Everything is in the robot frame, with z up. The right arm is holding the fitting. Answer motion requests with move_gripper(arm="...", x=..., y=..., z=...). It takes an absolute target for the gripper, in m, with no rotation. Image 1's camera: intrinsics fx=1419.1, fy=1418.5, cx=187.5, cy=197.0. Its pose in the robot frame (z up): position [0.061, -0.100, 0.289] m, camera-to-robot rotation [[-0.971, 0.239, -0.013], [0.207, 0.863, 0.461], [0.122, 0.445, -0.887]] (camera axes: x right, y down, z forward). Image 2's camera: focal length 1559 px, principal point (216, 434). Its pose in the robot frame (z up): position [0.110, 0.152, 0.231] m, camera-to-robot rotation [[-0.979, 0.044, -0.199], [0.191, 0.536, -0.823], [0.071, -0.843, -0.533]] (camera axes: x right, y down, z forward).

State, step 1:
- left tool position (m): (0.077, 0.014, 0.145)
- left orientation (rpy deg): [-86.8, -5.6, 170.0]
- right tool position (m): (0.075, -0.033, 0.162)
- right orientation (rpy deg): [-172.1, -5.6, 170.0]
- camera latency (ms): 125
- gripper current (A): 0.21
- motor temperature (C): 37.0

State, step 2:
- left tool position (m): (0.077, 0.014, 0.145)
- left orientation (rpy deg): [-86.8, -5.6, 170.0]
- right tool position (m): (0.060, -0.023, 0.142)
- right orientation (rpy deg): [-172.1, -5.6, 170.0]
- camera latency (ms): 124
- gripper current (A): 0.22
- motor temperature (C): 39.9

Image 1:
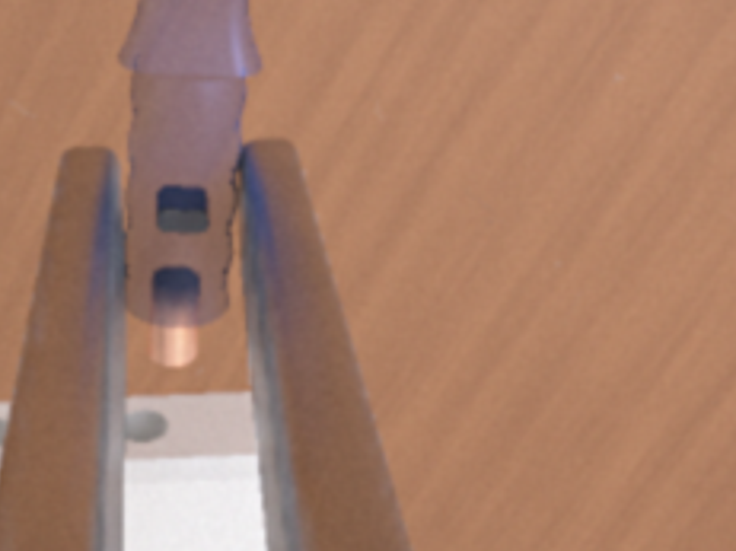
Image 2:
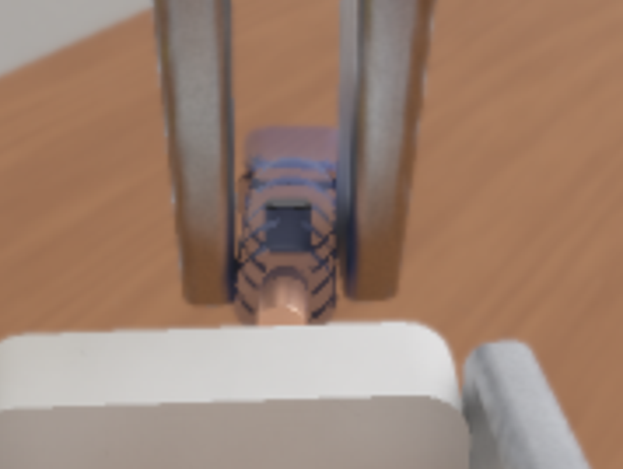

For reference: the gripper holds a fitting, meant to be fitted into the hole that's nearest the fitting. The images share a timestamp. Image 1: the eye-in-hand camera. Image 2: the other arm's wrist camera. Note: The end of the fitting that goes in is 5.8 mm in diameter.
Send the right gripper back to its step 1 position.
move_gripper(arm="right", x=0.075, y=-0.033, z=0.162)
